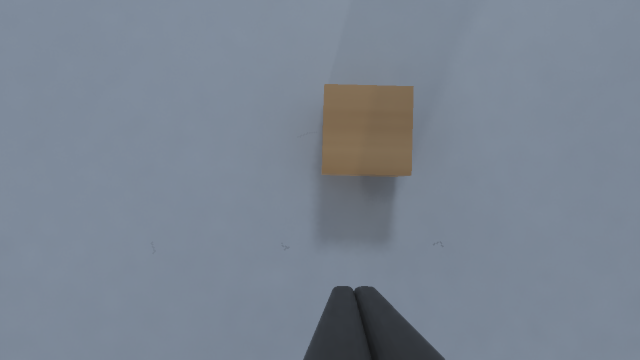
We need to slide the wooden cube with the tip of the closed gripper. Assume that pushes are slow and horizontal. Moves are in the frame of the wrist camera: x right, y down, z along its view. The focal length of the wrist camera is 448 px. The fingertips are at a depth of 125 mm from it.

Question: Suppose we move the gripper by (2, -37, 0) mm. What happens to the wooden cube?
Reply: It slides along with almost no turn.

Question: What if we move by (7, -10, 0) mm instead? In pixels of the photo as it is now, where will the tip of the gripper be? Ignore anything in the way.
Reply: (377, 264)

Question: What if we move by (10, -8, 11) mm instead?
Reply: (382, 262)

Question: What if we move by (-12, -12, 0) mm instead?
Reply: (312, 256)
